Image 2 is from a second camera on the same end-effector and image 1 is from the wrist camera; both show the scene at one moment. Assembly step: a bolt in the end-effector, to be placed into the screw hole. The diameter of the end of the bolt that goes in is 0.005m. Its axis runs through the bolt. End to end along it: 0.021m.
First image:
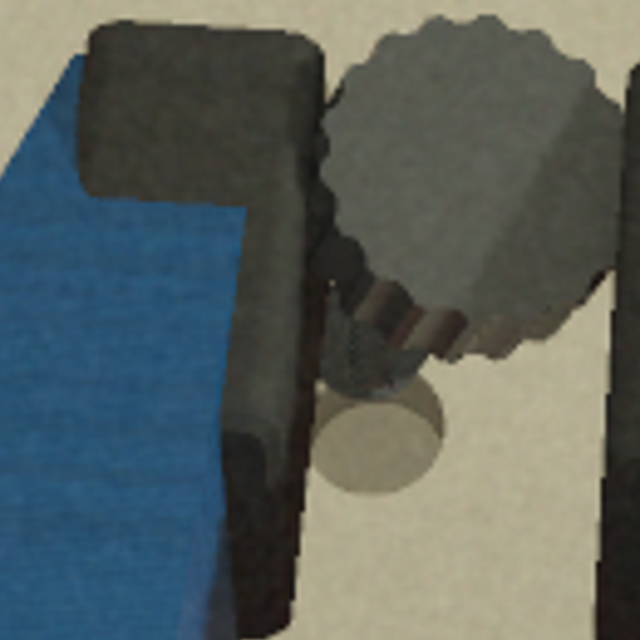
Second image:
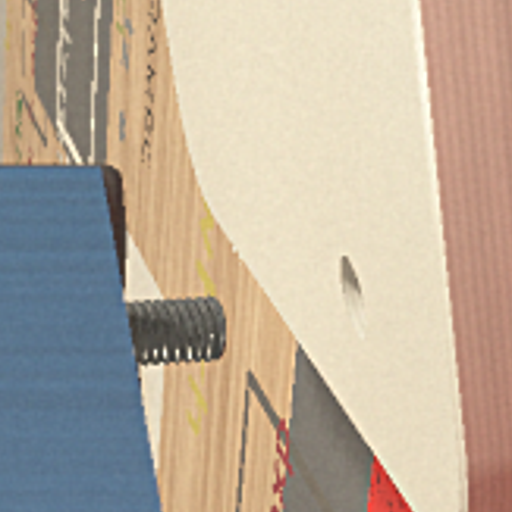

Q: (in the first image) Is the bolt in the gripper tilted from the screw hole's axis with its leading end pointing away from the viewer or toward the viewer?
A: away
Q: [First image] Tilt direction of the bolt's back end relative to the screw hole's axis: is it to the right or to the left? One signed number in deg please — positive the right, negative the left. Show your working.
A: Leading end at (362, 346)
20 mm back along its center line: (476, 176)
If it were straight, that would be at (340, 163)
The difference has a component of 133.5 px to the right
At about 27.64 px/mm, that's 133.5 / 27.64 = 4.8 mm
Its back end leans asin(4.8 / 20) = 14° that way, so its leading end points to the left
Answer: 14
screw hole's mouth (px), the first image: (373, 426)
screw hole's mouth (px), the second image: (352, 297)
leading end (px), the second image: (216, 328)
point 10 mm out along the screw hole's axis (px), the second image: (222, 327)
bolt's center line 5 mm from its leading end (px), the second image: (151, 332)
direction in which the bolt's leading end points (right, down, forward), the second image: [0.95, -0.08, 0.31]
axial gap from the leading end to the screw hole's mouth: 10.5 mm
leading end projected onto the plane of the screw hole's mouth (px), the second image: (352, 297)
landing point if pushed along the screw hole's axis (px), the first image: (371, 425)
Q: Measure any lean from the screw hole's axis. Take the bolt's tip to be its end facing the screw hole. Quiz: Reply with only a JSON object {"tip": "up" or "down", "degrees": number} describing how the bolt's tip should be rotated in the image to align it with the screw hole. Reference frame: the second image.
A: {"tip": "up", "degrees": 9}
